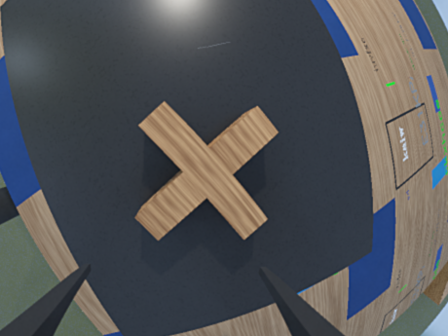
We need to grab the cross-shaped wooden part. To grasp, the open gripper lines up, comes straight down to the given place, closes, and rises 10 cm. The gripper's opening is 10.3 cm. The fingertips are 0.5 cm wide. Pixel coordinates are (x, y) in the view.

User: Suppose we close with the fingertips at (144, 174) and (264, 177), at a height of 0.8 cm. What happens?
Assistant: It's held firmly, and lifts cleanly.
